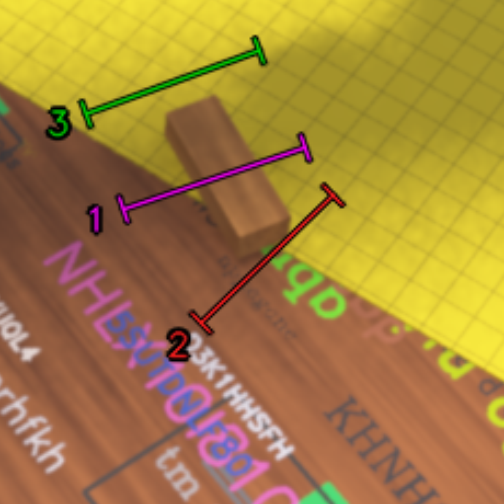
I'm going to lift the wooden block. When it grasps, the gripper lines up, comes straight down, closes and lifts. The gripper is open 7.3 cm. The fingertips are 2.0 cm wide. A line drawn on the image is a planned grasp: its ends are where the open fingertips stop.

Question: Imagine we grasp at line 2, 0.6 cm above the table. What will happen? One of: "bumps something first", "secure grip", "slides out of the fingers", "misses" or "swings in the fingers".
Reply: slides out of the fingers
